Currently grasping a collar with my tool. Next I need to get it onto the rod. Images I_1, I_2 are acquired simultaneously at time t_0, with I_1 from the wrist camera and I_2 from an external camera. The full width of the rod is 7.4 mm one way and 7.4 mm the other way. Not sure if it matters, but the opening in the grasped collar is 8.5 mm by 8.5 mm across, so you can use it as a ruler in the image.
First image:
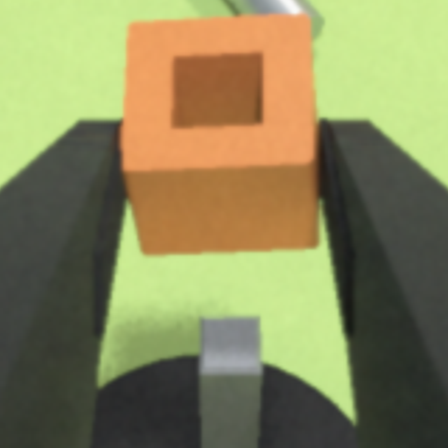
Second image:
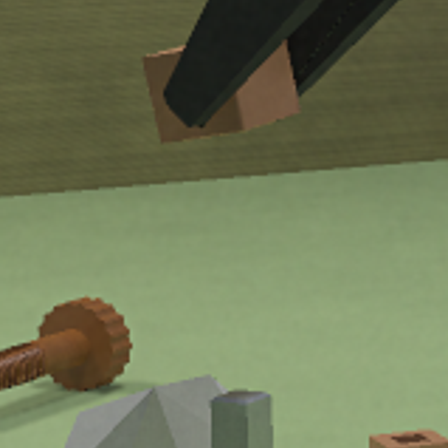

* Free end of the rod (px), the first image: [230, 342]
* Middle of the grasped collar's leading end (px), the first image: [230, 179]
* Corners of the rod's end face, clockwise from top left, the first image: [204, 318], [255, 318], [256, 366], [204, 366]
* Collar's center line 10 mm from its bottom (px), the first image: [221, 119]
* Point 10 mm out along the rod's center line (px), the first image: [230, 311]
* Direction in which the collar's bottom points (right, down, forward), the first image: [0.09, 0.60, 0.80]
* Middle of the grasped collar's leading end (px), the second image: [231, 128]
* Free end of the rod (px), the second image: [240, 394]
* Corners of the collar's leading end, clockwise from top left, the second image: [158, 144], [219, 125], [303, 112], [244, 132]
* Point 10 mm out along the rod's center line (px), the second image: [239, 336]
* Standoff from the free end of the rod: 45.1 mm
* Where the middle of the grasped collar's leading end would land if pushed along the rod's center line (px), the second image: [240, 394]
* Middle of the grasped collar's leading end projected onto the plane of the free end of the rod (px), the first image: [229, 342]
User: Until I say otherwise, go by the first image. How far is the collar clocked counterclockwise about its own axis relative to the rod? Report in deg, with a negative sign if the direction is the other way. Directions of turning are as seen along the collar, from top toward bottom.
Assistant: -0.2
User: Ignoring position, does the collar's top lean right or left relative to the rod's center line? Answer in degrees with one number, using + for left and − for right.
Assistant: 5.0
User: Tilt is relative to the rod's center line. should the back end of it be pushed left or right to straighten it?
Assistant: right
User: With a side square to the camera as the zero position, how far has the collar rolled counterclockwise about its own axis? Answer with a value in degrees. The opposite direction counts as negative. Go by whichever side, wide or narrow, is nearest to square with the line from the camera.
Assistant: -7.1
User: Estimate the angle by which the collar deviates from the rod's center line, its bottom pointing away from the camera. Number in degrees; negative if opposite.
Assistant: -9.2
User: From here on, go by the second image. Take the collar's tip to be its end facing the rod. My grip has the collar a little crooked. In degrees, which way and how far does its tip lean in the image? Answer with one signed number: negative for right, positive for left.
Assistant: -10.4°
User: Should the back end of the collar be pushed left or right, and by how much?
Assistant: Right, 10.4°
